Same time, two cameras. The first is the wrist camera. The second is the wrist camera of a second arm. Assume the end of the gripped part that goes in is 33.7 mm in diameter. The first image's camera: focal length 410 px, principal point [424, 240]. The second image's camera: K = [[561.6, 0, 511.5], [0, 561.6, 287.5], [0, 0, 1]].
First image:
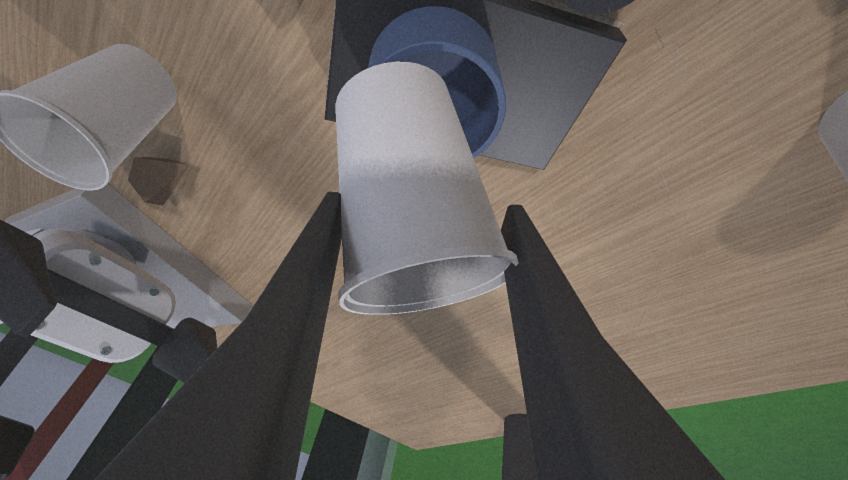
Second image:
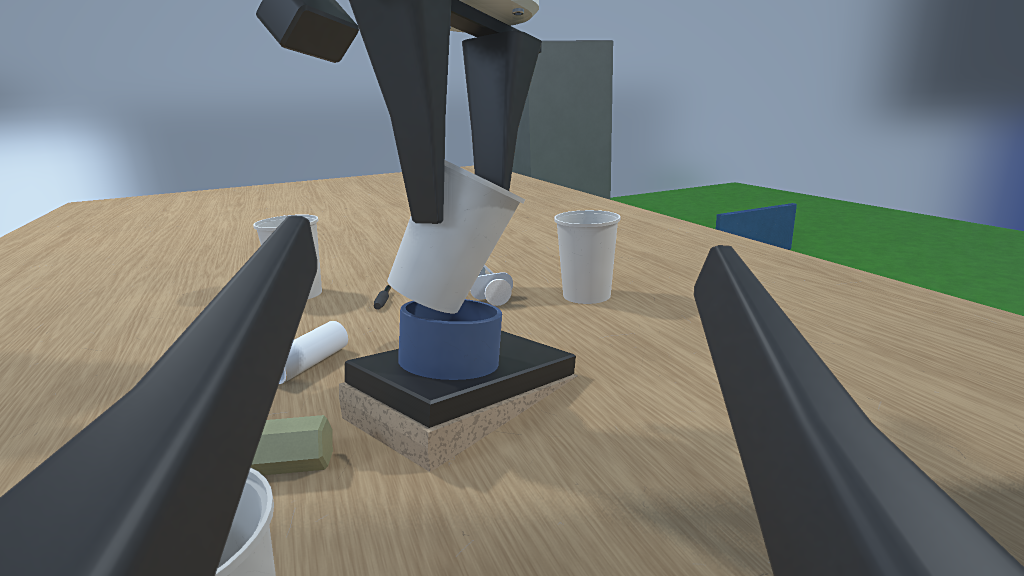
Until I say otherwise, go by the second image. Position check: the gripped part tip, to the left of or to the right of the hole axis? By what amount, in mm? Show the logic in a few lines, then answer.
Tip at [423, 295], hole at [451, 309]
Gap along the axis ≈ 7.3 mm
Pushed straight in, it lands at [422, 311]
Its miss has a component of 29.2 px to the left
Scale that way ≈ 2.23 px/mm
Offset = 29.2 / 2.23 = 13.1 mm
So: left, 13.1 mm
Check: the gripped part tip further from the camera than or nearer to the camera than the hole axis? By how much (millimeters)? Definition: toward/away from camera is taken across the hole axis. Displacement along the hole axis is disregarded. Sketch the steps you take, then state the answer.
The second image: tip at [423, 295], hole at [451, 309]
The first image: tip at [392, 106], hole at [433, 114]
Let g be the gap along the axis, d the offset away from the second image's camera, and s the offset to the right in the second image
s ≈ -13.1 mm
In the second image it looks 5.4 mm out along the axis: 0.97 g + 0.25 d + 0.01 s = 5.4
In the first image it looks -12.1 mm across the axis (right is positive): 0.85 d + 0.52 s = -12.1
Solving: g = 7.3 mm, d = -6.2 mm
So: nearer, 6.2 mm
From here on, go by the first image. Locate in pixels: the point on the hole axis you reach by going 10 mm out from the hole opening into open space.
[433, 133]
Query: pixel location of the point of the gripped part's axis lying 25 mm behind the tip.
[407, 177]
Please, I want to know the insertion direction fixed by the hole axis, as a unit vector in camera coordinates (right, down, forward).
[0.01, -0.77, 0.64]
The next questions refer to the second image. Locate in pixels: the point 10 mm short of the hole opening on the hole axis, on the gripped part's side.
[453, 288]
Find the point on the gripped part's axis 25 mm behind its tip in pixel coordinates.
[446, 244]
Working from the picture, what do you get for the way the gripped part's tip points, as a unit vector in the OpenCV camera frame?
[-0.43, 0.89, 0.14]
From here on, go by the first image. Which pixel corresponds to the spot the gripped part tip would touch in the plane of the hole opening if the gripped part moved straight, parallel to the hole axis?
[394, 93]
